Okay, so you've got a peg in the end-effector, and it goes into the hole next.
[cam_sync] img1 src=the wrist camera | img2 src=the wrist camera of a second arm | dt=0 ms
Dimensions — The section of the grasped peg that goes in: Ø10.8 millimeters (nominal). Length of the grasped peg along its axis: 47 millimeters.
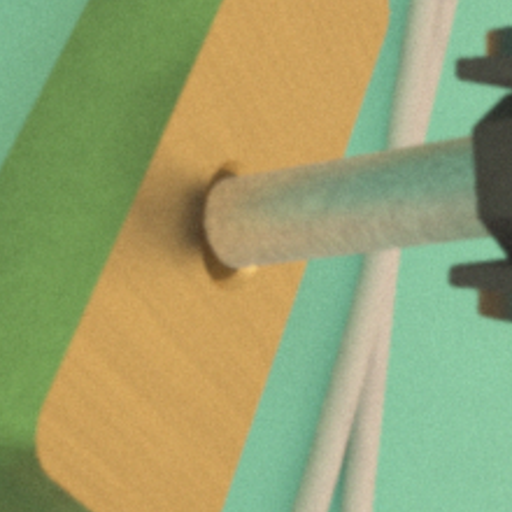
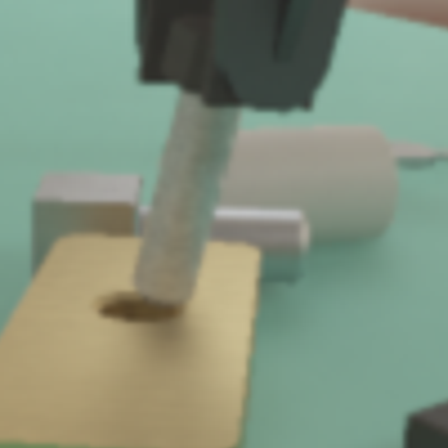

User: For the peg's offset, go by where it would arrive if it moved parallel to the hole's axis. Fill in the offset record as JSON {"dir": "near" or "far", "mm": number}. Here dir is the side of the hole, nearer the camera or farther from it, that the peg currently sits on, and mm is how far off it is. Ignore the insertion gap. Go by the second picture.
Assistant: {"dir": "far", "mm": 2}
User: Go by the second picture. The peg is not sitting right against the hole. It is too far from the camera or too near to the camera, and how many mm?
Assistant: Too far from the camera, by 2 mm.
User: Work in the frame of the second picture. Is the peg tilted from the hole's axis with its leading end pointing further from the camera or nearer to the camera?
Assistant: Further
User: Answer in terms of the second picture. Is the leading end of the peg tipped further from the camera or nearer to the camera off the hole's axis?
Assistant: Further
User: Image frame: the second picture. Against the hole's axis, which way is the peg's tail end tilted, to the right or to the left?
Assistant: Right
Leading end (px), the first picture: (224, 224)
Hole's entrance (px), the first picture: (233, 225)
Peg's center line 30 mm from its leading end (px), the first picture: (443, 191)
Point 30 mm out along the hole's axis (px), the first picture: (464, 237)
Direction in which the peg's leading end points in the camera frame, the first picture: [-0.83, 0.12, 0.55]
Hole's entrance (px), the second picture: (138, 305)
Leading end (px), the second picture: (160, 297)
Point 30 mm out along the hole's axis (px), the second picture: (143, 131)
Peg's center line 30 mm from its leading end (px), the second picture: (203, 132)
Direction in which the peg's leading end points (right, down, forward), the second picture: [-0.28, 0.90, 0.32]
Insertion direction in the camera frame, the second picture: [-0.07, 0.95, 0.30]
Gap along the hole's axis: 1 mm
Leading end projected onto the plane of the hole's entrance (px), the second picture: (160, 302)
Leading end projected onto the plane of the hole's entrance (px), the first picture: (217, 224)
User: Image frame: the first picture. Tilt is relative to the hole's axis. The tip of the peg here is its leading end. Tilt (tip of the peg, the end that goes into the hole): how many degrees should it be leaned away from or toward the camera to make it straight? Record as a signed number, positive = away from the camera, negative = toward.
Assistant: -9°
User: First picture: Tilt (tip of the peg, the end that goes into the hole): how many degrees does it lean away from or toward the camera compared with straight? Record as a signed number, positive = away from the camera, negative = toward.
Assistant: 9°
